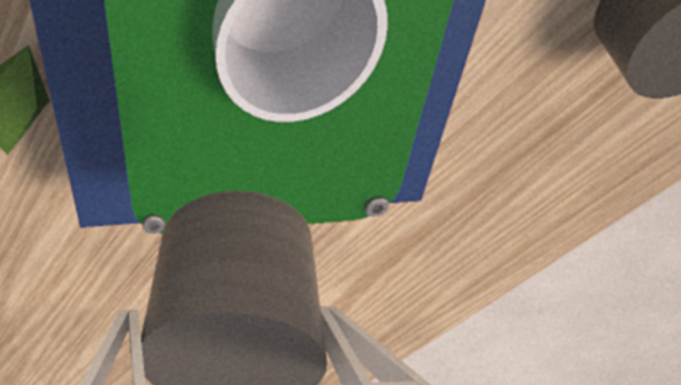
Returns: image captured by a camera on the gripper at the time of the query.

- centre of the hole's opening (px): [300, 47]
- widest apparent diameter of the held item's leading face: 150 px
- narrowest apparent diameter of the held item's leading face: 99 px
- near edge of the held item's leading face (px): [217, 192]
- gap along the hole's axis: 40.4 mm
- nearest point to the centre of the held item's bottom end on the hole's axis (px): [338, 170]
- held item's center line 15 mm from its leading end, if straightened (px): [243, 304]
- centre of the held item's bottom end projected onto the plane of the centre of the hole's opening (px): [217, 121]
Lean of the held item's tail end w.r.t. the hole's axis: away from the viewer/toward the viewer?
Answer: away
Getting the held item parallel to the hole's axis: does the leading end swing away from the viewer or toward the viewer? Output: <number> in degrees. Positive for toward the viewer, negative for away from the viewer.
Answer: -3
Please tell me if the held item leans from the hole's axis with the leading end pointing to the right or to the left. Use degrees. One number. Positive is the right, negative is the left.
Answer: 8
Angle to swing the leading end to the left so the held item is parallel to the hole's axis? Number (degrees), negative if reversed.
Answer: 8
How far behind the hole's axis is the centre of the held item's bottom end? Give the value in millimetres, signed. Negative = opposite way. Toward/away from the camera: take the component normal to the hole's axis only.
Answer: 11.1
